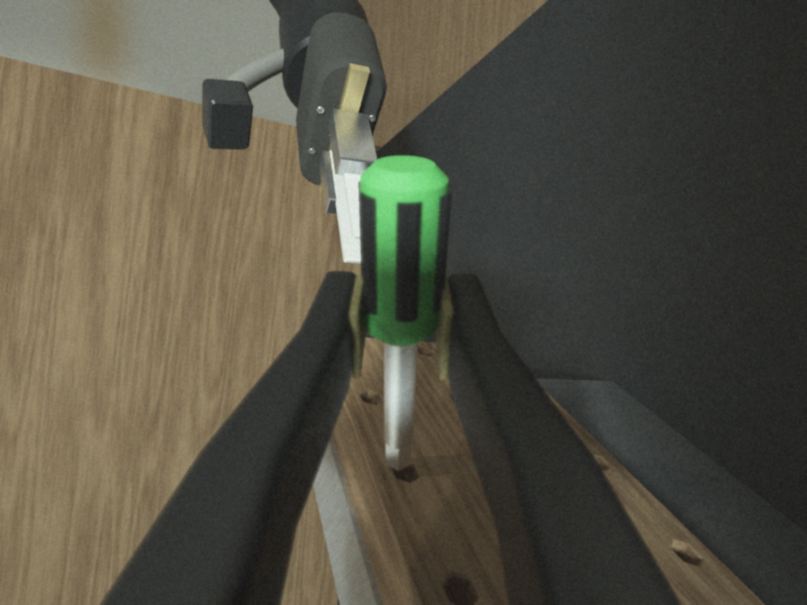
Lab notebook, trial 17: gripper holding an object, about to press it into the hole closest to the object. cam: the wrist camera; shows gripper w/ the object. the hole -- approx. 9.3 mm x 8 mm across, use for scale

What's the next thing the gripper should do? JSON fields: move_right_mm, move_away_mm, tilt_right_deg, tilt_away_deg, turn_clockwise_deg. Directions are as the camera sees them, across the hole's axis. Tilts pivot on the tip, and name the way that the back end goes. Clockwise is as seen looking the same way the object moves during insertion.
{"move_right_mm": 3.4, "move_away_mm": 0.5, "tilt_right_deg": 10, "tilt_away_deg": 14, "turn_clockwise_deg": -18}
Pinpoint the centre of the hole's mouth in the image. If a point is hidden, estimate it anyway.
[406, 471]
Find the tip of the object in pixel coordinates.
[398, 460]
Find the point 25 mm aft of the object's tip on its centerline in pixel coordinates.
[399, 400]
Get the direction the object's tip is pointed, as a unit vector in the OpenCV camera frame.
[-0.02, 0.85, 0.52]
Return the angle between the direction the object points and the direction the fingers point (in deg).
90
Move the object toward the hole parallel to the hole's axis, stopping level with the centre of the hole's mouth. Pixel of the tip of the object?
[395, 469]
